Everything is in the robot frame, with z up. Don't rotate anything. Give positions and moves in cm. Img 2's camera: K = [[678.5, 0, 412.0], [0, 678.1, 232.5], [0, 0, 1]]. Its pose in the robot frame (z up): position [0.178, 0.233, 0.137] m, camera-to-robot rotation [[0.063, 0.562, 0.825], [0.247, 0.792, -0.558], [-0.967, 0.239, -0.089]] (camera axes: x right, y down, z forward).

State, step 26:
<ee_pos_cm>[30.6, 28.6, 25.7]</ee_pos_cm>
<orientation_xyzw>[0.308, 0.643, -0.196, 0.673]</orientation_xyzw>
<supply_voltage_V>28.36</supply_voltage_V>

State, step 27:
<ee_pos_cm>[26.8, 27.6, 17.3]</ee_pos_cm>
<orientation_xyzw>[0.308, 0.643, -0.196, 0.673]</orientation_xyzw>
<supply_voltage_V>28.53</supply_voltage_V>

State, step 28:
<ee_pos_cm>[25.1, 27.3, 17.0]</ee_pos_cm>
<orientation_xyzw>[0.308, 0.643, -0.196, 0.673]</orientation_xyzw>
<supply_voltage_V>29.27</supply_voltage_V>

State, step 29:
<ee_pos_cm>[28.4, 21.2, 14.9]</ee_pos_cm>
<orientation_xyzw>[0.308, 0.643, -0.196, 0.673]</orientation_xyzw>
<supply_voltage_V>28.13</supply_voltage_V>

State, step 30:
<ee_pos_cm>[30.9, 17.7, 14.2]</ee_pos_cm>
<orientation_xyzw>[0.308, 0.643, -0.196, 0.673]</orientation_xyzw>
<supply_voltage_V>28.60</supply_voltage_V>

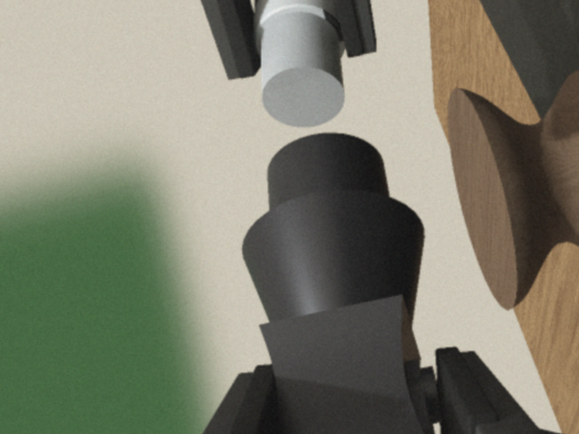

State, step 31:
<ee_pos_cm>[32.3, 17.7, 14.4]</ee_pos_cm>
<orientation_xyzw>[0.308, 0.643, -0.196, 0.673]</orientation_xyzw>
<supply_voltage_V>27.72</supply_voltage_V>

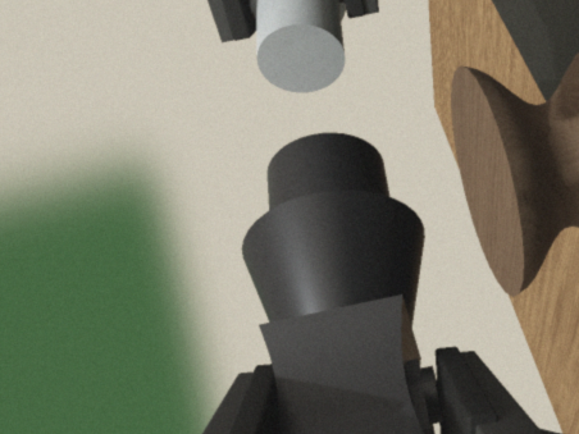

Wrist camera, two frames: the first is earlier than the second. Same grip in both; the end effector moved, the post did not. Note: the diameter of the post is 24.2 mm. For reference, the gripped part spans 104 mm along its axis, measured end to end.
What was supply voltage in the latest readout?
27.72 V

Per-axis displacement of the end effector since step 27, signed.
[5.5, -9.9, -2.9]

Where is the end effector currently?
[32.3, 17.7, 14.4]
